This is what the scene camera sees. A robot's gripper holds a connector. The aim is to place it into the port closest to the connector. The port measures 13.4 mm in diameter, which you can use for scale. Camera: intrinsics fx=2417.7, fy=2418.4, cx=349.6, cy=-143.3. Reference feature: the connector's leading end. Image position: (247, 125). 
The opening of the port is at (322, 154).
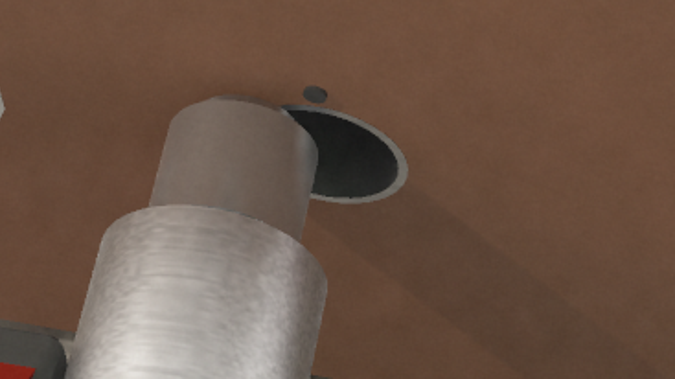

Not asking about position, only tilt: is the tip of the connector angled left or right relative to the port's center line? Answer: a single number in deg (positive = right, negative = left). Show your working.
Tip at (247, 125)
20 mm back along its center line: (198, 334)
If it were straight, that would be at (187, 334)
The difference has a component of 10.7 px right
At about 12.64 px/mm, that's 10.7 / 12.64 = 0.8 mm
Its tail end leans asin(0.8 / 20) = 2° that way, so its tip points left
Answer: -2
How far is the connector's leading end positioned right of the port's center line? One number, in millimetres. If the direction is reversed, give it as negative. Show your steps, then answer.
Tip at (247, 125), port at (322, 154)
Gap along the axis ≈ 0.8 mm
Pushed straight in, it lands at (250, 117)
Its miss has a component of 79.2 px left
Scale that way ≈ 11.78 px/mm
Offset = 79.2 / 11.78 = 6.7 mm
Answer: -6.7
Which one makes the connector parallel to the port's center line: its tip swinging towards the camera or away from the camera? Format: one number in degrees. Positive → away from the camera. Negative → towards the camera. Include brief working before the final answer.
If it were straight, the connector would be seen about 59° from end-on
It's seen about 57° from end-on
Its tail end leans 59 - 57 = 2° towards the camera, so its tip points away from the camera
Answer: -2
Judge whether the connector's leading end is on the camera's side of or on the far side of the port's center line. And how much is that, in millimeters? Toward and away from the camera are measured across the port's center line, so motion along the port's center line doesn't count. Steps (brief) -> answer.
Tip at (247, 125), port at (322, 154)
Gap along the axis ≈ 0.8 mm
Pushed straight in, it lands at (250, 117)
Its miss has a component of 16.2 px towards the camera
Scale that way ≈ 6.11 px/mm
Offset = 16.2 / 6.11 = 2.7 mm
Answer: 2.7 mm to the camera's side
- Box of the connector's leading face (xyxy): [196, 94, 299, 155]
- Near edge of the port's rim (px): (334, 115)
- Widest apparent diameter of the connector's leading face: 105 px
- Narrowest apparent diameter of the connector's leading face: 57 px
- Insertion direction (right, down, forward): [0.21, -0.76, 0.61]
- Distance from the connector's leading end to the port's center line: 7.2 mm
